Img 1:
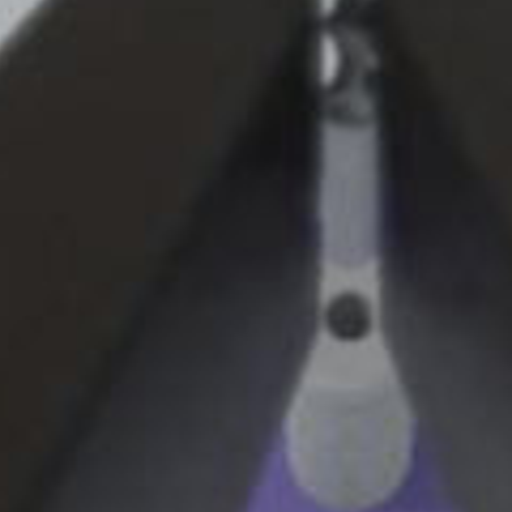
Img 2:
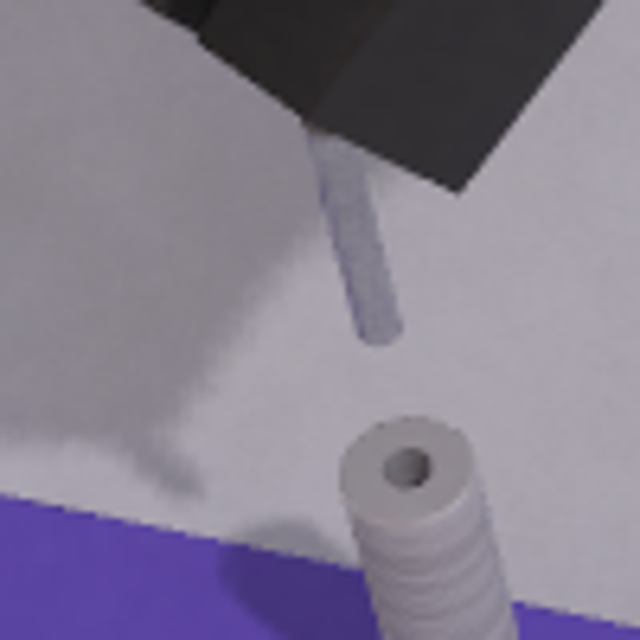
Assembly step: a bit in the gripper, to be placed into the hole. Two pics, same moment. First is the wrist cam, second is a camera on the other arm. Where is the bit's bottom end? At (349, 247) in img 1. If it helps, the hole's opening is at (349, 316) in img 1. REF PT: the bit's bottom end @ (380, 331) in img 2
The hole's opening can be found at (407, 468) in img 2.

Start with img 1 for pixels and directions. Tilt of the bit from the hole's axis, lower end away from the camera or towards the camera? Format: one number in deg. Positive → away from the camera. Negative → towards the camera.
0
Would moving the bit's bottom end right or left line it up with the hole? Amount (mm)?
0 mm
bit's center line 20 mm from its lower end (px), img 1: (349, 115)
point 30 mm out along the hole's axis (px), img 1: (349, 137)
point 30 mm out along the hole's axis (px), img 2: (334, 190)
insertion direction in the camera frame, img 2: [0.02, 0.49, 0.87]
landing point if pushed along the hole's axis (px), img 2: (413, 462)
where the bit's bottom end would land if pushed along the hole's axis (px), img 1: (349, 326)
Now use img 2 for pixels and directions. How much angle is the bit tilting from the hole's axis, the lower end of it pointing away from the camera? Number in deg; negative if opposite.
0
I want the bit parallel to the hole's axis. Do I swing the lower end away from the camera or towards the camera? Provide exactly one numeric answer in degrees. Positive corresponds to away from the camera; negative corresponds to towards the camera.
0
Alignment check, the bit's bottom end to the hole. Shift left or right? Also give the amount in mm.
1 mm left
